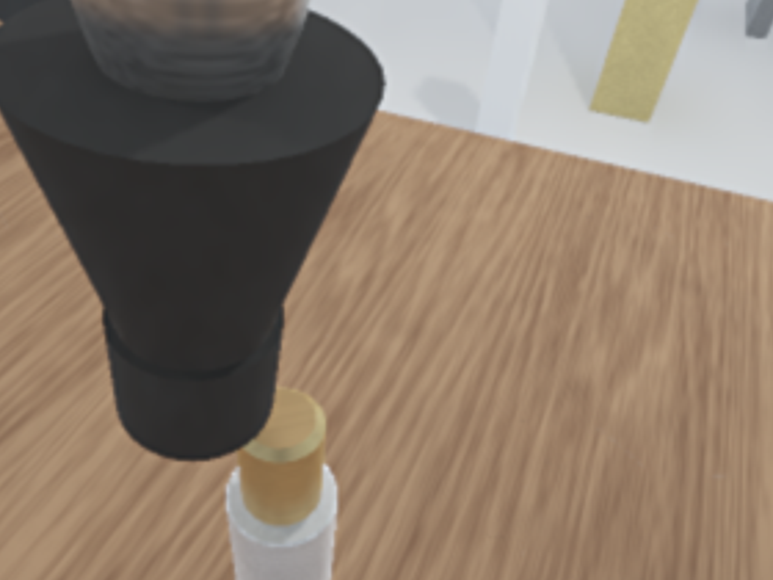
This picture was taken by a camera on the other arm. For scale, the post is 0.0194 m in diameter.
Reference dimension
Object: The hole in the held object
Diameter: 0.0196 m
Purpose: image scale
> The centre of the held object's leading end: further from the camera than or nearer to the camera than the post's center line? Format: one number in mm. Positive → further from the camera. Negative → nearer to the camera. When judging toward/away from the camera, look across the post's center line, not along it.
-2.6
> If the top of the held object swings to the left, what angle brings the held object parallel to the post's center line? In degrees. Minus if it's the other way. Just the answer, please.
+5
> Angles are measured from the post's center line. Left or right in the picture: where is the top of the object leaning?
Right
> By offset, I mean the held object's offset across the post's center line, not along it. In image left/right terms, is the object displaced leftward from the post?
Yes
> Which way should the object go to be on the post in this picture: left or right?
right
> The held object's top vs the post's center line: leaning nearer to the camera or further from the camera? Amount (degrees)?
3° nearer
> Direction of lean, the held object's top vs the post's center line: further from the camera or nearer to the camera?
nearer
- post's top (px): (279, 417)
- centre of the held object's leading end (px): (196, 394)
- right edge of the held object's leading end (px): (273, 390)
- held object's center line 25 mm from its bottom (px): (195, 300)
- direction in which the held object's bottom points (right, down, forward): [-0.11, 0.70, 0.70]
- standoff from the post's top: 13.2 mm
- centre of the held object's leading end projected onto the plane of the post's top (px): (202, 435)
